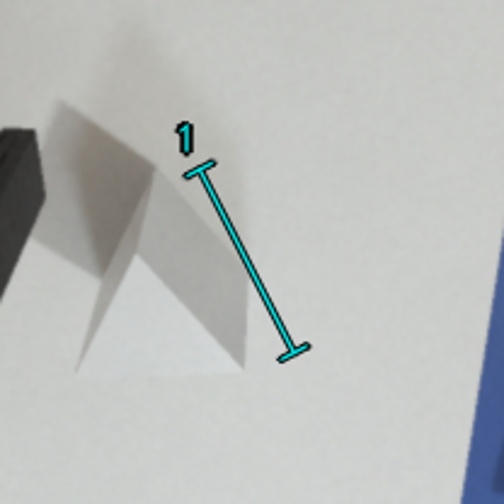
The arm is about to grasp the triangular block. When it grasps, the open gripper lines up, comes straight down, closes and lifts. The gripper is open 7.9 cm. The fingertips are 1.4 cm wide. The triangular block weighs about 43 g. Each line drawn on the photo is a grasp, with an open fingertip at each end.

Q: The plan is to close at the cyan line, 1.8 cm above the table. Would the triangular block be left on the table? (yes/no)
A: yes
